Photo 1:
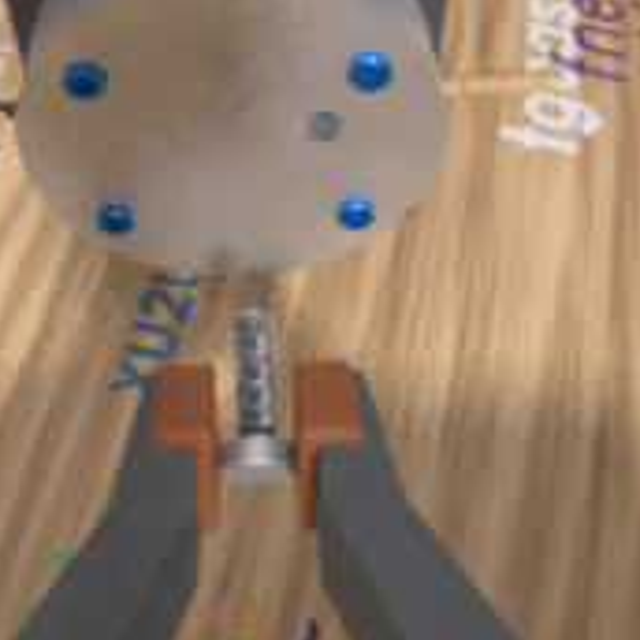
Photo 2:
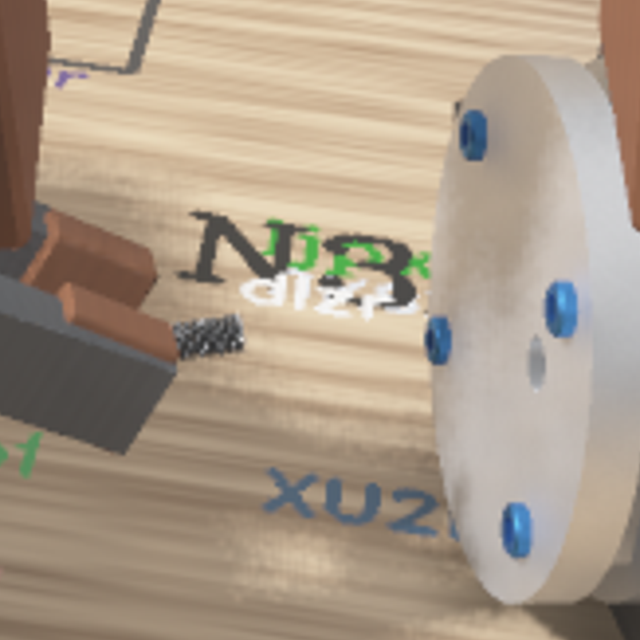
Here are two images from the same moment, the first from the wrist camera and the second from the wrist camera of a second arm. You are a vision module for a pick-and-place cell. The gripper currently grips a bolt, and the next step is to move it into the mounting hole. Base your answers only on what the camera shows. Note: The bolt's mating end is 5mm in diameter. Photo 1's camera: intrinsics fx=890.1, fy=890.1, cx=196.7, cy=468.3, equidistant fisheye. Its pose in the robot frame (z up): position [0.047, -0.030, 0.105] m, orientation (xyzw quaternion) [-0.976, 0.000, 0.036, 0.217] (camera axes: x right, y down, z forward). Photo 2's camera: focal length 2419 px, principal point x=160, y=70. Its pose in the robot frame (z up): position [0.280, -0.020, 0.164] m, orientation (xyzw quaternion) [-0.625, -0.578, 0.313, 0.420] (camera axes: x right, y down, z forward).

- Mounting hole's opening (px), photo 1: x=322, y=127
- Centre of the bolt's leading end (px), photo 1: x=252, y=317
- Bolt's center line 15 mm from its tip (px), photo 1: x=255, y=428
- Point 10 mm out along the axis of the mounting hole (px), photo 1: x=327, y=175
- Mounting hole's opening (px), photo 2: x=536, y=363
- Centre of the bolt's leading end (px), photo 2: x=241, y=332
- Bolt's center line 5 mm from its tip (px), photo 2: x=199, y=338
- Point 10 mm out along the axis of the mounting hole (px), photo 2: x=452, y=363
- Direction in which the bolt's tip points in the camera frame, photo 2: [0.99, -0.14, 0.09]
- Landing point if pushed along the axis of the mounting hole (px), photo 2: x=507, y=334
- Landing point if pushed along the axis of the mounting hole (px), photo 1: x=248, y=143

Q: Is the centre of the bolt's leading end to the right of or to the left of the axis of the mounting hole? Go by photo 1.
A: Left

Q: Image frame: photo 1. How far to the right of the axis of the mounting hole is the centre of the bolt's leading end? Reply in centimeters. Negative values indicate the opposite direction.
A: -1.10

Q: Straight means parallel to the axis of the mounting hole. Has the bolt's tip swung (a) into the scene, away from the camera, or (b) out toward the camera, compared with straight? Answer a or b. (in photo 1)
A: b

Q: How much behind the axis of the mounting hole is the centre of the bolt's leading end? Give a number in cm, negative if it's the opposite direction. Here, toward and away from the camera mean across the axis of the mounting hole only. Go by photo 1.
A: 0.27

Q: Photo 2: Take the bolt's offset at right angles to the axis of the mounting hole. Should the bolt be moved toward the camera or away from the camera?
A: toward the camera

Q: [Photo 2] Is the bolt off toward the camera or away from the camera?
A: away from the camera
